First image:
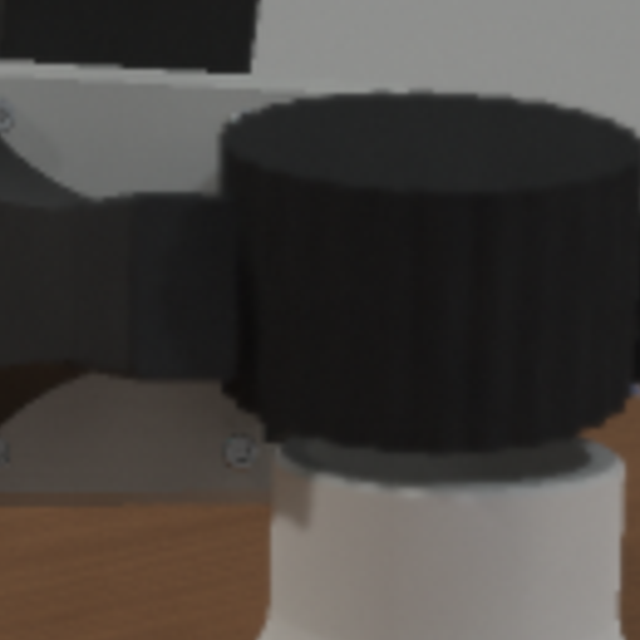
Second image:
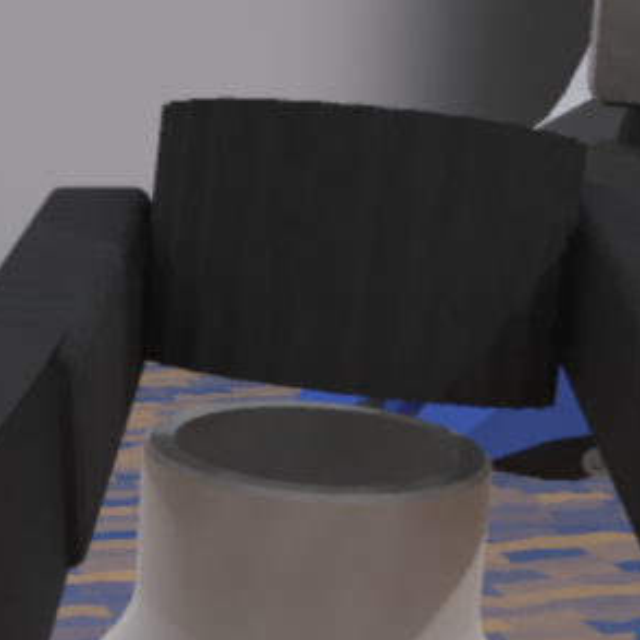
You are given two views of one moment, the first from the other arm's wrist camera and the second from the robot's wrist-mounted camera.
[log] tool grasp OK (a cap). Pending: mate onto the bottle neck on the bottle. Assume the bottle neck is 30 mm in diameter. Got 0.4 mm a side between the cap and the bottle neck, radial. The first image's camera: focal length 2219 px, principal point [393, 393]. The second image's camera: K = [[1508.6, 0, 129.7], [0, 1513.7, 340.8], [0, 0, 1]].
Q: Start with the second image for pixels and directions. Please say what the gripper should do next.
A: Tilt the cap's rear end 3° to the left and 9° toward the viewer, pivoting on its bottom. Move the cap 2 mm to the left and 1 mm away from the viewer. Then guide it straight on.
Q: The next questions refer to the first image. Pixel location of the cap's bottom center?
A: [425, 379]
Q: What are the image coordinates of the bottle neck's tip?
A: [448, 451]
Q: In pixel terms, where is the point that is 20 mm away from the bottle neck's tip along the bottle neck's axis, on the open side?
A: [455, 218]
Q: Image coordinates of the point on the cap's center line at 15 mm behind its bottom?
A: [431, 208]
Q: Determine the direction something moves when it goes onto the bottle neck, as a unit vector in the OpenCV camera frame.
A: [-0.02, 0.98, 0.18]
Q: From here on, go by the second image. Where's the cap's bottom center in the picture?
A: [341, 378]
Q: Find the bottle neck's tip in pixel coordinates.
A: [315, 442]
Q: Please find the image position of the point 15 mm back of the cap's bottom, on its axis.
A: [362, 200]
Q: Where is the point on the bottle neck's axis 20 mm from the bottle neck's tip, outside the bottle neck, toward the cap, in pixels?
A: [330, 211]
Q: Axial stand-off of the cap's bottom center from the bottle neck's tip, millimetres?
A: 6 mm
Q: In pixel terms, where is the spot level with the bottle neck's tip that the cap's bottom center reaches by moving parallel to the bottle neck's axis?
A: [336, 448]
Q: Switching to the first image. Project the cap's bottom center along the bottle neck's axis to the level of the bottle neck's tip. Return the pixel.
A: [423, 449]
